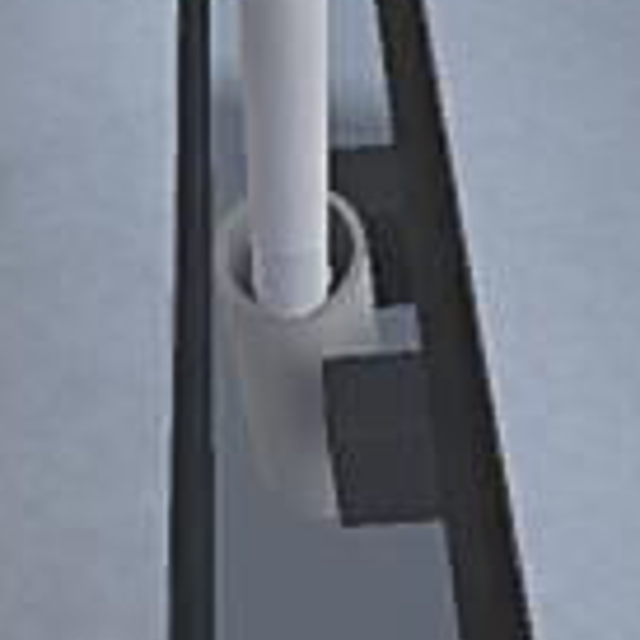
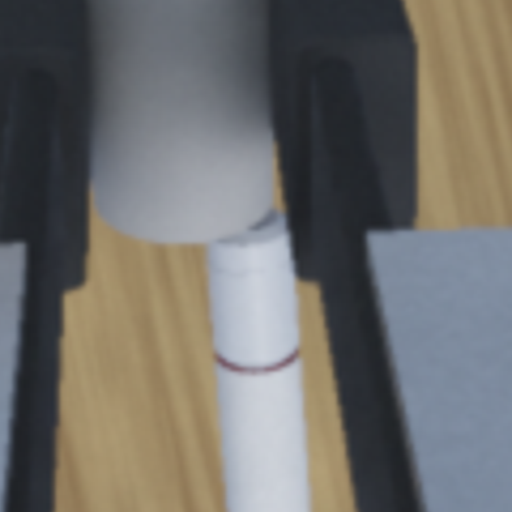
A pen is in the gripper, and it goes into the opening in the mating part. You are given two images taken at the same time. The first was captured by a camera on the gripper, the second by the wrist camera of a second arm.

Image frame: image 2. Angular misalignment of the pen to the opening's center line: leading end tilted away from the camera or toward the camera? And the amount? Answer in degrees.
Away, 4°

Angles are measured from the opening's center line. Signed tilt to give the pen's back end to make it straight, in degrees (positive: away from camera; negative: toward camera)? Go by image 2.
+4°

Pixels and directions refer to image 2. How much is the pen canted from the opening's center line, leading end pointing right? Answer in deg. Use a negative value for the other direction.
-3

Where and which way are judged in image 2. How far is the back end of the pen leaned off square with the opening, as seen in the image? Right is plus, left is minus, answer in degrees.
3°

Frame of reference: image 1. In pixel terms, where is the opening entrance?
(289, 249)

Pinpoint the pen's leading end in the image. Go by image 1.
(290, 287)

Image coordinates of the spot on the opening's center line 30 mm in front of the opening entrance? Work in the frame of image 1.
(262, 89)

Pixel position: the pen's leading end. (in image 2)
(246, 216)

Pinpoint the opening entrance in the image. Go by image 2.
(183, 195)

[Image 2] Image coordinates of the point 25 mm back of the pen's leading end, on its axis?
(264, 452)

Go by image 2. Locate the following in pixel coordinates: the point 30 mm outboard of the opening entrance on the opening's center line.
(191, 464)

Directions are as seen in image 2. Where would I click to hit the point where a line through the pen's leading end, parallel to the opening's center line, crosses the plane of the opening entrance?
(246, 193)

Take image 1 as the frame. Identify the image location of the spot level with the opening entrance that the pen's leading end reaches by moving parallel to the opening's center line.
(292, 299)

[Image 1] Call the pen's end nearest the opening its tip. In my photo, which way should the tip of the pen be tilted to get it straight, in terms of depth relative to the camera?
Toward the camera

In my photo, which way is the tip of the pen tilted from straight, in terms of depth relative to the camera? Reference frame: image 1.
Away from the camera
